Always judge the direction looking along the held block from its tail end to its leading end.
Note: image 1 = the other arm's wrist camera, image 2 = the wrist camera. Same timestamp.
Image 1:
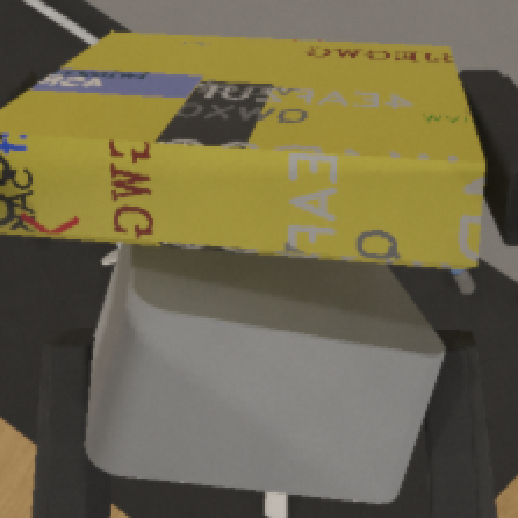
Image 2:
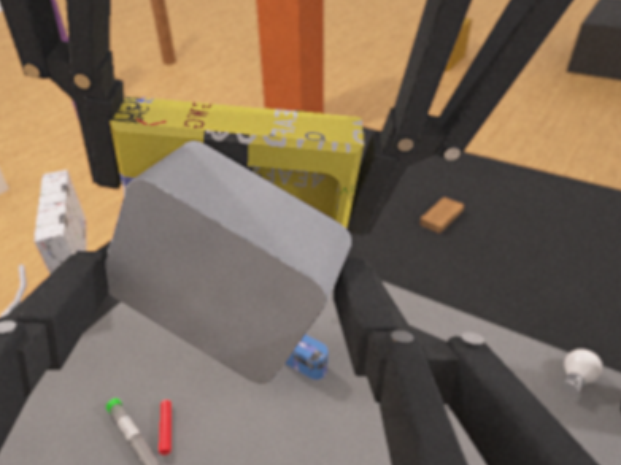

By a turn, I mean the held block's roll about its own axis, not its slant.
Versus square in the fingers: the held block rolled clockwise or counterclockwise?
Clockwise
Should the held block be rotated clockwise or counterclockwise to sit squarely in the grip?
Counterclockwise
